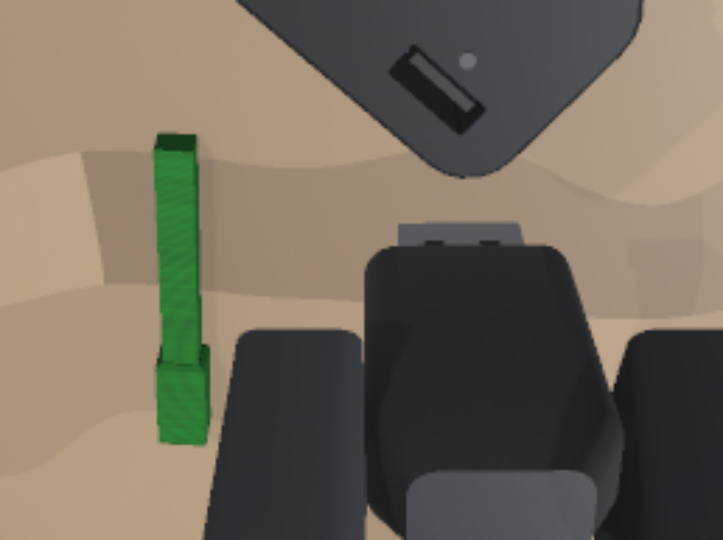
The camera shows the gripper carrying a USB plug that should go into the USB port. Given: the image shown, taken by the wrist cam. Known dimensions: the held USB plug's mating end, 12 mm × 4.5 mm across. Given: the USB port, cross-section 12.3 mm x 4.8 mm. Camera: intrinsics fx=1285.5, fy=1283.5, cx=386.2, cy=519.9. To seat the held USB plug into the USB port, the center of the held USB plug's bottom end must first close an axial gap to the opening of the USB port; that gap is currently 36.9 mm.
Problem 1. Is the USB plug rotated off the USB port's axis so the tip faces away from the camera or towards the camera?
Away
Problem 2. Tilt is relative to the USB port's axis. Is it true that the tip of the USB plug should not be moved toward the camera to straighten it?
No
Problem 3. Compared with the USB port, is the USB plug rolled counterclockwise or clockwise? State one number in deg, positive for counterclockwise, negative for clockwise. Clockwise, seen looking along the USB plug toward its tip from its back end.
+42
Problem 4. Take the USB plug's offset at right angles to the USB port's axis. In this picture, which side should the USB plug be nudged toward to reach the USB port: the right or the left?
It should be nudged toward the left.
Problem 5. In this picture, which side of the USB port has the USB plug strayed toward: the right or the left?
It has strayed toward the right.
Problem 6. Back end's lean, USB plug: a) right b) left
a
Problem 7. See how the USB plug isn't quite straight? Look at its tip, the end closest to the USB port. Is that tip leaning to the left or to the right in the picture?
Left
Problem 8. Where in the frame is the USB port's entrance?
(437, 91)
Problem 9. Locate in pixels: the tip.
(457, 243)
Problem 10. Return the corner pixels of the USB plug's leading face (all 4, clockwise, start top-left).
(397, 222), (519, 221), (517, 264), (397, 265)
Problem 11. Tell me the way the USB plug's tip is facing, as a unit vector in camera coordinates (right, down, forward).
[-0.02, -0.57, 0.82]
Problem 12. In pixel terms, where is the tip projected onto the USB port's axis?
(448, 244)
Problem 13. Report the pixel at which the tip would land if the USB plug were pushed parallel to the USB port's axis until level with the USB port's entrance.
(445, 90)
